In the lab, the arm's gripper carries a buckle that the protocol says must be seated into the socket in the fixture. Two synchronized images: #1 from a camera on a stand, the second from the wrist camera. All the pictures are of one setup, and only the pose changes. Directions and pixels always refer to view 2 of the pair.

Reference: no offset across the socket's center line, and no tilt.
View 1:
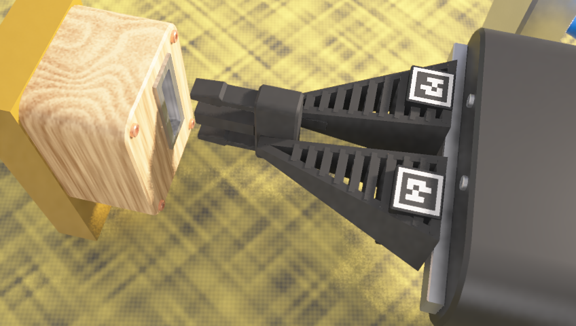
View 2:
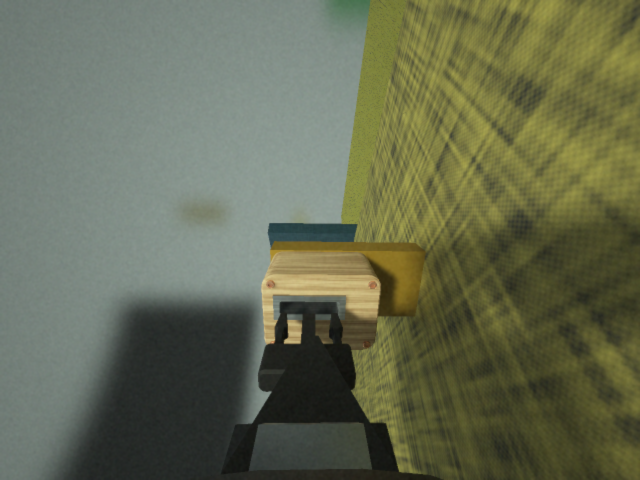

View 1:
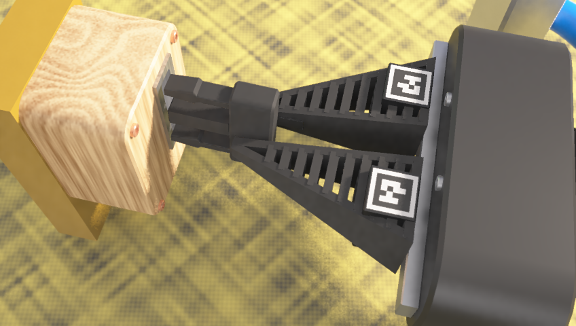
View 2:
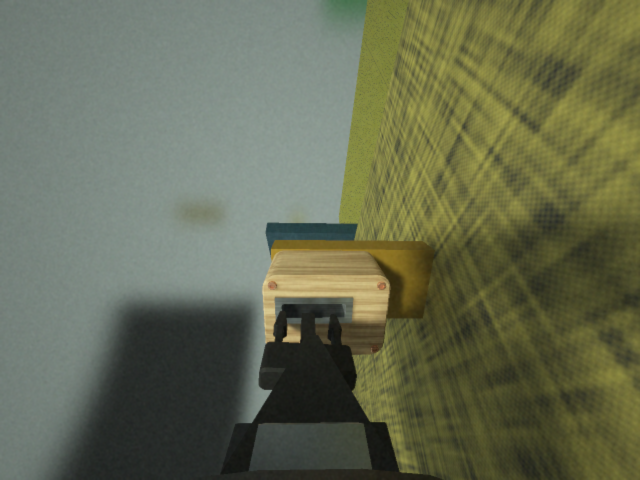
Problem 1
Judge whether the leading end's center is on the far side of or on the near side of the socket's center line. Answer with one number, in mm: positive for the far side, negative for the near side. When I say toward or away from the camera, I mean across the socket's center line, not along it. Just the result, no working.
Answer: +4

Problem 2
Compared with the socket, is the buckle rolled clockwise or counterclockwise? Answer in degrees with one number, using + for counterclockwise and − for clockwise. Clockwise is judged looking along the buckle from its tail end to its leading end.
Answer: -5

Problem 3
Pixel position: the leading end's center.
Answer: (307, 318)

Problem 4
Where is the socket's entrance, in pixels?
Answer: (314, 310)

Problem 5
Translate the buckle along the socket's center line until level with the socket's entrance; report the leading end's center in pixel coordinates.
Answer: (307, 317)
